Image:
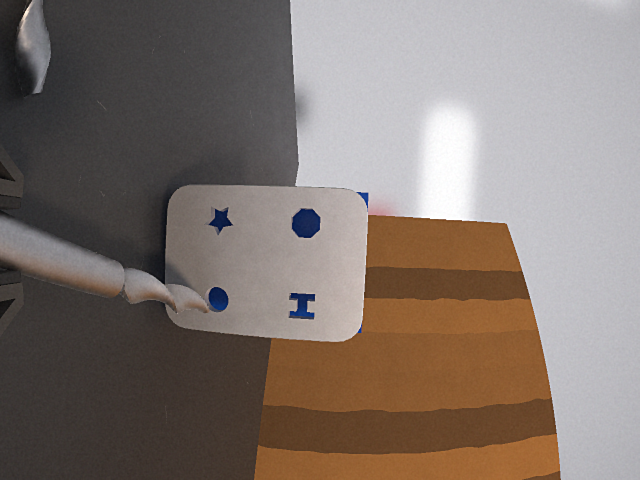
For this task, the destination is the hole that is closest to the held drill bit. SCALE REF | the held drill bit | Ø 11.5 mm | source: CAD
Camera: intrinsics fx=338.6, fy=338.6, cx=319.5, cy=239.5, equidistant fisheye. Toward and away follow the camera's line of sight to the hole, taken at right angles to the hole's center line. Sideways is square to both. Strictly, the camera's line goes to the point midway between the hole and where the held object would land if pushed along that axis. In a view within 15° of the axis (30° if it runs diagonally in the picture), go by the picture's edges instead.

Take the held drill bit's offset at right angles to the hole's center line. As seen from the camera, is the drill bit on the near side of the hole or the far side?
far
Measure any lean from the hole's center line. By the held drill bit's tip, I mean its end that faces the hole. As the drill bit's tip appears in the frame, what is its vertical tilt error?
Tip tilted down
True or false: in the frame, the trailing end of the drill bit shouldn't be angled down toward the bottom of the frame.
False
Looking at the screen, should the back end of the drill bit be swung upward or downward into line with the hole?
downward
